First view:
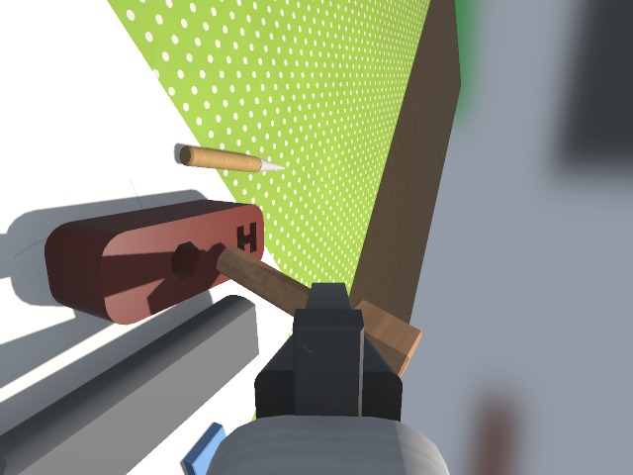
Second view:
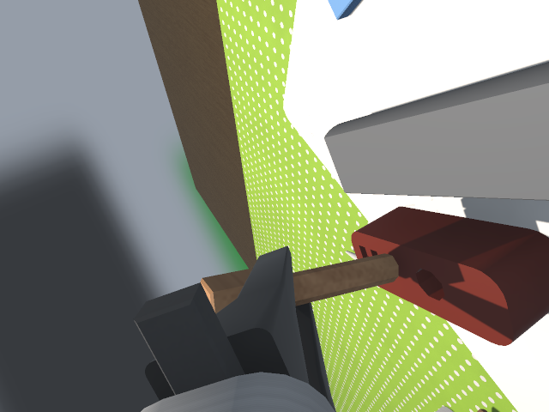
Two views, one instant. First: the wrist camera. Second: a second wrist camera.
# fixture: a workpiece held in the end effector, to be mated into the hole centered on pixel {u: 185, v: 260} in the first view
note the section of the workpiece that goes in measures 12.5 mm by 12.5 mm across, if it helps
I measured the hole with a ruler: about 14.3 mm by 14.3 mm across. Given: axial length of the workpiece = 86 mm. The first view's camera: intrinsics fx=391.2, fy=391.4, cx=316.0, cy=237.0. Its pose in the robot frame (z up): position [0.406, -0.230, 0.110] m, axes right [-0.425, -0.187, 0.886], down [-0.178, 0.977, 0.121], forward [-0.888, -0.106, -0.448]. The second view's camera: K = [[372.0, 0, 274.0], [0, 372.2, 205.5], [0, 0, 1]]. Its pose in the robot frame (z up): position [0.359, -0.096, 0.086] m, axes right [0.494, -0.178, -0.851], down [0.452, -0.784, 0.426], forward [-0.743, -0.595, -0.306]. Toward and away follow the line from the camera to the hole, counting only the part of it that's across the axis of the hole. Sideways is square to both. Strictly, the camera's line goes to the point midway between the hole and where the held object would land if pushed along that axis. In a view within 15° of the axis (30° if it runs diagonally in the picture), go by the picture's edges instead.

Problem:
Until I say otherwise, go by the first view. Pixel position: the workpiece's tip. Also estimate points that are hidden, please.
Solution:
(226, 258)
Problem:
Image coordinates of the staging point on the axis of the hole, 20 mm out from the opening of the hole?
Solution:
(225, 268)
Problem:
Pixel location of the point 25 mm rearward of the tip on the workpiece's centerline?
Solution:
(272, 285)
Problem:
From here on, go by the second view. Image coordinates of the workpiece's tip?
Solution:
(389, 267)
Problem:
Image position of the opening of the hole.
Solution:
(429, 284)
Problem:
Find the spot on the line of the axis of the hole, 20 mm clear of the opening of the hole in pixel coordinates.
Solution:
(394, 308)
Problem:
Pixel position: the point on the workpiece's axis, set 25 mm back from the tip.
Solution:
(343, 277)
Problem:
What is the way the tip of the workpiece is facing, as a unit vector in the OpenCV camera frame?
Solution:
[0.92, -0.12, 0.38]
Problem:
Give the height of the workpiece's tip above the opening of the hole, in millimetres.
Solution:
3.6
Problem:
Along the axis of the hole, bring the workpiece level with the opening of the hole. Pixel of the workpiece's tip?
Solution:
(395, 263)
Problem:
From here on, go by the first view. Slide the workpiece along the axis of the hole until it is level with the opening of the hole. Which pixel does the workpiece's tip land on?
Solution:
(220, 257)
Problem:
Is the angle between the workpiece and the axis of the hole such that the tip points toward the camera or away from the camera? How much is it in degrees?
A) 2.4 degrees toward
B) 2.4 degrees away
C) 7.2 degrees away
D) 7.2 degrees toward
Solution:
D
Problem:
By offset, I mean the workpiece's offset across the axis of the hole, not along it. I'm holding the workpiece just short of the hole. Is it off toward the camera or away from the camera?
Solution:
It's off away from the camera.
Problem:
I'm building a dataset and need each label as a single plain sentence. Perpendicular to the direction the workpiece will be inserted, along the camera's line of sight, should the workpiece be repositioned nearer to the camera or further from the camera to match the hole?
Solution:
It should be repositioned nearer to the camera.
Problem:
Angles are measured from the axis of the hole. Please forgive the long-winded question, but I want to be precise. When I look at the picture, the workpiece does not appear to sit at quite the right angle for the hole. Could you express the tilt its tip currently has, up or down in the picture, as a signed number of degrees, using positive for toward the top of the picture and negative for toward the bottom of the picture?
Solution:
+17.0°
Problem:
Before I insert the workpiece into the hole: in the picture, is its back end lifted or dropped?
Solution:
Dropped
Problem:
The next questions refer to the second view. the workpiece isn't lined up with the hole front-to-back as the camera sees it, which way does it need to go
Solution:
forward, toward the camera
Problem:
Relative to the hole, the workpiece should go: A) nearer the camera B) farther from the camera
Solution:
A
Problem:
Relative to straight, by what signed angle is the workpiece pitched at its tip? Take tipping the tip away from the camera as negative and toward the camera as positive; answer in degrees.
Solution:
-11.3°
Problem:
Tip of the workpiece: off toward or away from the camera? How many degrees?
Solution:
Away, 11.3°
